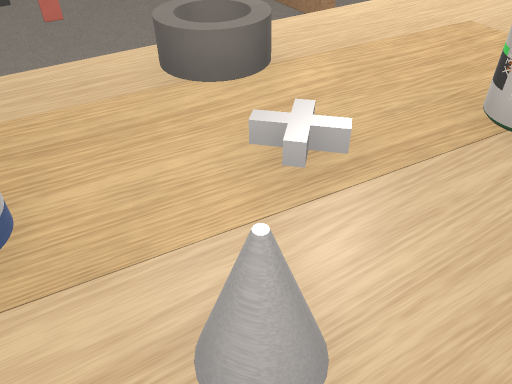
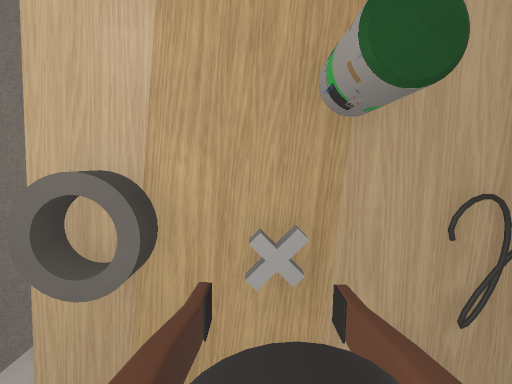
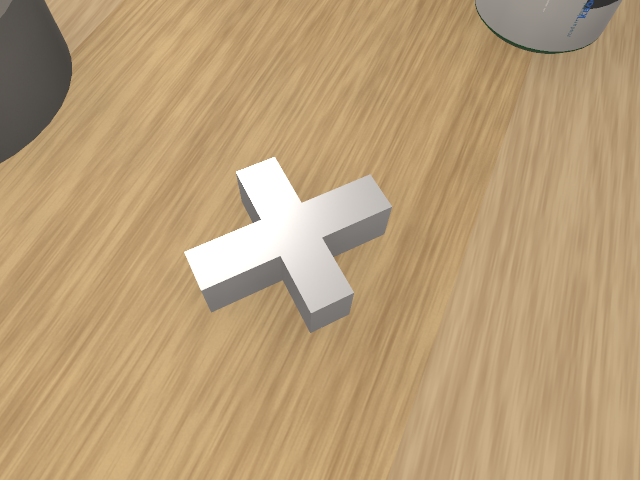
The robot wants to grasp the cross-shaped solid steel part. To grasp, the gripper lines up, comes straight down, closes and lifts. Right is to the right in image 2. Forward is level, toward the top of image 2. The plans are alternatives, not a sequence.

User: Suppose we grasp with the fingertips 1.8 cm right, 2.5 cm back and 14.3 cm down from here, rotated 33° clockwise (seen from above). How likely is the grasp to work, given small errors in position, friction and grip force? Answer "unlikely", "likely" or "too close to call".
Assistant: unlikely

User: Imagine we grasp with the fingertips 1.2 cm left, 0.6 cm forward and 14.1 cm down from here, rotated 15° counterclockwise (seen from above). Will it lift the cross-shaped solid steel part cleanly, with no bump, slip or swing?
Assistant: No

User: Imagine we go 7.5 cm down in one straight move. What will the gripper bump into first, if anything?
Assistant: Nothing

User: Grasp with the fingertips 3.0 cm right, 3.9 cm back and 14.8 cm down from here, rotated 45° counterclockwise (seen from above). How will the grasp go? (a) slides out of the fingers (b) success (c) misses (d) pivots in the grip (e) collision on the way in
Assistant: b

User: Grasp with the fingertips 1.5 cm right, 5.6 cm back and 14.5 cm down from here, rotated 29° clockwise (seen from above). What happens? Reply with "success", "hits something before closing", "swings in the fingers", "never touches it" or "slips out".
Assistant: hits something before closing

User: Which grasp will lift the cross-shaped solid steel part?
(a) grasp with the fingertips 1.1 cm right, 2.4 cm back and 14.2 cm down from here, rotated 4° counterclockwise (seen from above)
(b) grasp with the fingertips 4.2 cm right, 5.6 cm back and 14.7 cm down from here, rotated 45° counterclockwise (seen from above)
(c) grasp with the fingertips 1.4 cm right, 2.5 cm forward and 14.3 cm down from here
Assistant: (a)

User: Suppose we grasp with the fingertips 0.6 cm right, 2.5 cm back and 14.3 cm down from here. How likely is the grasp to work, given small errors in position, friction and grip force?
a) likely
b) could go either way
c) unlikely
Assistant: b

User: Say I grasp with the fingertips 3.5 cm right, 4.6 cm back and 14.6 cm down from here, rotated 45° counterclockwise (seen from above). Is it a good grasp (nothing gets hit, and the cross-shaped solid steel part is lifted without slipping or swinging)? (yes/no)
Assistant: yes

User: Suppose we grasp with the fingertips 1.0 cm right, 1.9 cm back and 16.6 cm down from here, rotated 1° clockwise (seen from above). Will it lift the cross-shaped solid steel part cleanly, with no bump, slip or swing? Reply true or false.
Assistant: false
